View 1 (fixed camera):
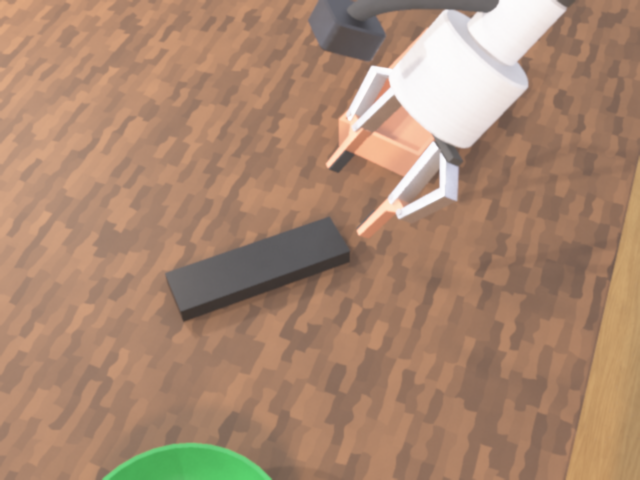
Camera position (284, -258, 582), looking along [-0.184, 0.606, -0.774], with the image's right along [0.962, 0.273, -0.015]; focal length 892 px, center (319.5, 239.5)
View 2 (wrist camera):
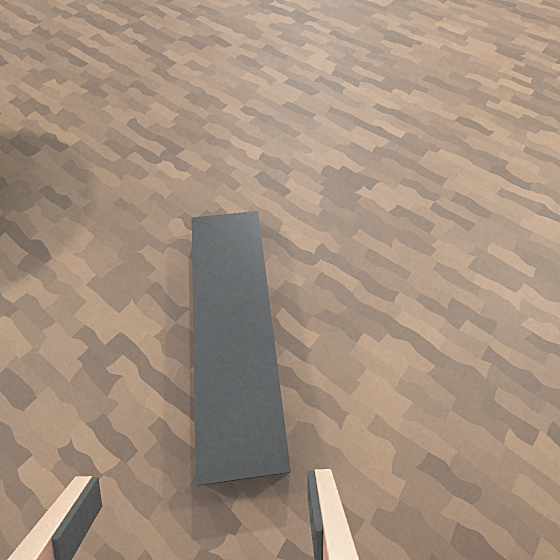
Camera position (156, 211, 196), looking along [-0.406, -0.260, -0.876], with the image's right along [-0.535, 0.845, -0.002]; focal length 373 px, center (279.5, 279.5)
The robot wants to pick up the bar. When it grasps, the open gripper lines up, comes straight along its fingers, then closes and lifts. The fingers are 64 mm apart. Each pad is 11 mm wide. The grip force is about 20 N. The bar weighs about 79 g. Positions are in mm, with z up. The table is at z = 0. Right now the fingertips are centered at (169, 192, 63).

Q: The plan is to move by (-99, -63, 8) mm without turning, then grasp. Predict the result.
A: The fingers miss it, and close on air.

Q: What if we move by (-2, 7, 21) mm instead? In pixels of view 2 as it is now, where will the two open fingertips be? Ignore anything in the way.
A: (92, 499) and (338, 491)
